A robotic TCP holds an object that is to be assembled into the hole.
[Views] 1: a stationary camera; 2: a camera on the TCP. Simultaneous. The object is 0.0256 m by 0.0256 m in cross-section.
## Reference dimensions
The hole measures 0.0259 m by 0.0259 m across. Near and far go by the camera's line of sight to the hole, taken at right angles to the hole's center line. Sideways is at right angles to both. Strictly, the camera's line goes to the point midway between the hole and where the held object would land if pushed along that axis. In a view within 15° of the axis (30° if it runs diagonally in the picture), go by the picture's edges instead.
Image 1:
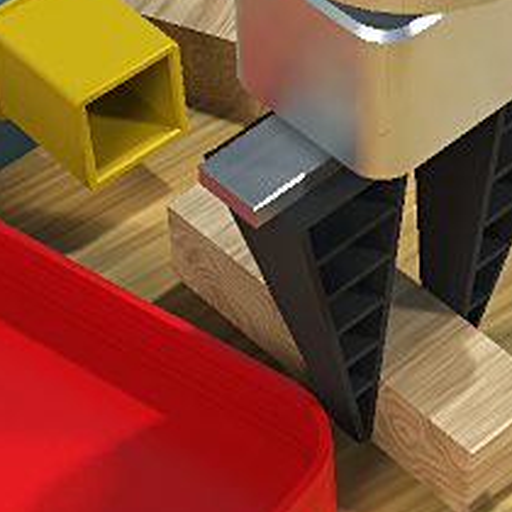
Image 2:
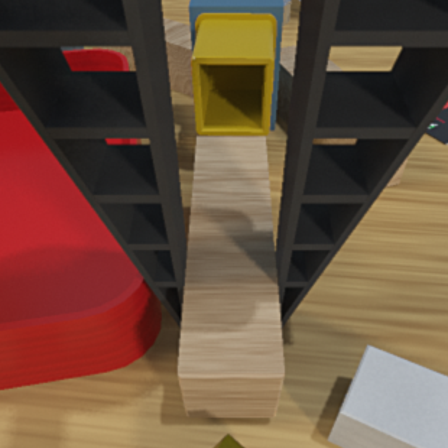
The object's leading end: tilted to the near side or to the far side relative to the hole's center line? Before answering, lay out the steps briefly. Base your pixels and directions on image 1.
If it were straight, the object would be seen about 56° from end-on
It's seen about 59° from end-on
Its rear end leans 59 - 56 = 3° to the far side, so its leading end points to the near side
Answer: near side
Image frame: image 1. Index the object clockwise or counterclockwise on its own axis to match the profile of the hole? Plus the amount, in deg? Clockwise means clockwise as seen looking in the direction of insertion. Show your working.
Across its leading end, its midline runs from (170, 235) to (243, 185)
Matched to the hole, that would run from (170, 236) to (243, 184)
So it's rolled about 1° clockwise
Answer: counterclockwise, 1°
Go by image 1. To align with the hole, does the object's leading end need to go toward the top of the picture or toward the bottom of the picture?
up
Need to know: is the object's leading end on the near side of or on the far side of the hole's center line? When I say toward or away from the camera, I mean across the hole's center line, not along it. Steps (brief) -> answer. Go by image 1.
Image 1: leading end at (206, 210), hole at (134, 118)
Image 2: leading end at (231, 165), hole at (232, 99)
Let g be the gap along the axis, d the offset away from image 1's camera, and s the offset downward in image 1
s ≈ 5.8 mm
In image 1 it looks 28.3 mm out along the axis: 0.79 g + 0.61 d = 28.3
In image 2 it looks 1.8 mm across the axis (right is positive): 0.56 d - 0.83 s = 1.8
Solving: g = 26.7 mm, d = 11.8 mm
Answer: far side
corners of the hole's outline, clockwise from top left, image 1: (86, 106), (170, 55), (179, 129), (99, 180)
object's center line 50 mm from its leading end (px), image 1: (349, 325)
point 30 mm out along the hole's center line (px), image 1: (209, 181)
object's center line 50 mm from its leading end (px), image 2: (231, 257)
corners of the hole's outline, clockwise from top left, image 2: (198, 65), (265, 66), (262, 130), (203, 129)
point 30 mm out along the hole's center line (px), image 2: (229, 138)
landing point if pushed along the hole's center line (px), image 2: (233, 130)
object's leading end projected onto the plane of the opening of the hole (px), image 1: (141, 154)
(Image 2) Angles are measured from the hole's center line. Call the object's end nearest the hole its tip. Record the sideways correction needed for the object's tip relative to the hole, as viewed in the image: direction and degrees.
Right, 3°
